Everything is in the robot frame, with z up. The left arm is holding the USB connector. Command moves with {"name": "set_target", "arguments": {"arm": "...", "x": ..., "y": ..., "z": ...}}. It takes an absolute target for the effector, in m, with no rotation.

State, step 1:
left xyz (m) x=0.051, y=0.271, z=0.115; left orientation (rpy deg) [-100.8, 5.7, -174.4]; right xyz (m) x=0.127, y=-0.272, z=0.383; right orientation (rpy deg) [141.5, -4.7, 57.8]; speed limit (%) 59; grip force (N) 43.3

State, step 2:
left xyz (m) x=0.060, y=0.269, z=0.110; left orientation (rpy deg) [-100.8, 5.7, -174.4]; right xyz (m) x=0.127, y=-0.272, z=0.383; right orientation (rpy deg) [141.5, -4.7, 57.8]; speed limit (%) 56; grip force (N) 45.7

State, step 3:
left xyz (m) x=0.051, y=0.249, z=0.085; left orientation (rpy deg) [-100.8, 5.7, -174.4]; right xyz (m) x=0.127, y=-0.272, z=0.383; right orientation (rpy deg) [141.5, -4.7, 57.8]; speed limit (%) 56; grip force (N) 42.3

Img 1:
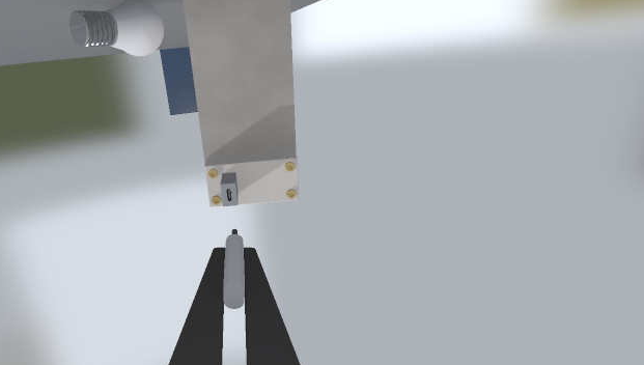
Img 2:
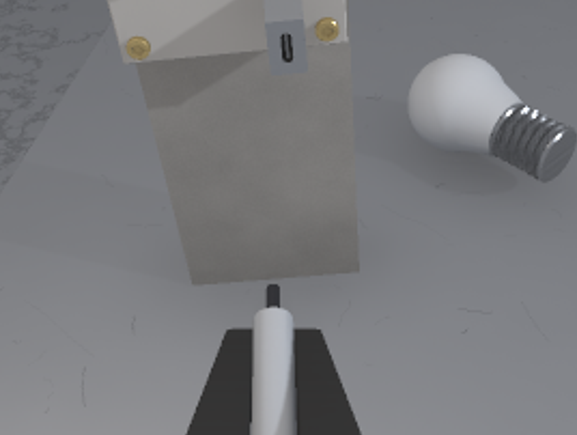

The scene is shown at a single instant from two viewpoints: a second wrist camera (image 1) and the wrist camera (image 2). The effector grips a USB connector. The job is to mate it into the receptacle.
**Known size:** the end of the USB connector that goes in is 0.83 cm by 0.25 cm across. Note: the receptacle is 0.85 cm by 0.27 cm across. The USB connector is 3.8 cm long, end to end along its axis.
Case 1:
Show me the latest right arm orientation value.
[141.5, -4.7, 57.8]
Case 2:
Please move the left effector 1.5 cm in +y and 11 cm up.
{"name": "set_target", "arguments": {"arm": "left", "x": 0.051, "y": 0.264, "z": 0.195}}
